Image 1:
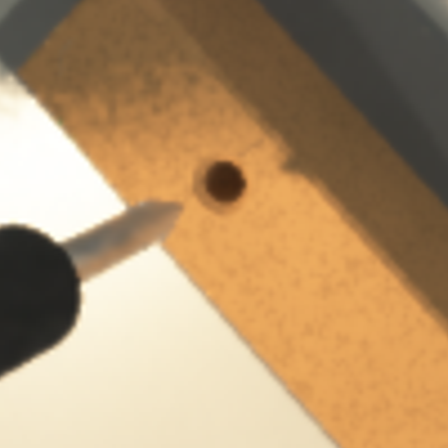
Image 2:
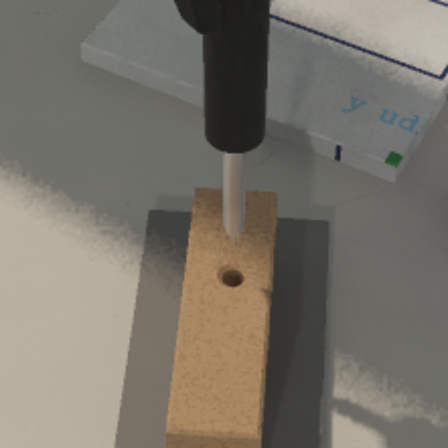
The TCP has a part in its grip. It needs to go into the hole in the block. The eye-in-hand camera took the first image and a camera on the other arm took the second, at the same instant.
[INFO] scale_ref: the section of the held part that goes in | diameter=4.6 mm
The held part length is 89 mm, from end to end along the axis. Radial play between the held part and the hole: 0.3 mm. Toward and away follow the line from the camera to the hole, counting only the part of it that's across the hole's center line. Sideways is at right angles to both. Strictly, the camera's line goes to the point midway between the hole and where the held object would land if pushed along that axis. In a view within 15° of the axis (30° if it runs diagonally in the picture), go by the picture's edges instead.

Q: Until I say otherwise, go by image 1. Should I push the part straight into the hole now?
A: Yes. It's lined up and straight, so push it straight in.

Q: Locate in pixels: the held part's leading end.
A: (180, 206)

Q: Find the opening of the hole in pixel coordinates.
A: (221, 184)

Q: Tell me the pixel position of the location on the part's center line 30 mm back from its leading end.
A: (43, 277)

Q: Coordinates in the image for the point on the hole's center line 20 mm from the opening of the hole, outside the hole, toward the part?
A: (145, 223)

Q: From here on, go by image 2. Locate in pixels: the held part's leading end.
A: (233, 242)

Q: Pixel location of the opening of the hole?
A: (232, 275)

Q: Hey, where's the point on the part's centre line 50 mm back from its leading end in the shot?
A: (235, 70)

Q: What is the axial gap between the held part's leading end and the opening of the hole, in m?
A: 0.0117 m

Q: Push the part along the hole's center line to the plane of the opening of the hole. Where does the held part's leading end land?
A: (233, 275)

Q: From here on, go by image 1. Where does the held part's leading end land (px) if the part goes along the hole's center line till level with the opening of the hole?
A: (222, 184)

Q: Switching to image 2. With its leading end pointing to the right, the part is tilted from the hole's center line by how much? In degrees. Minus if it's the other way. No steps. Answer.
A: 0.1
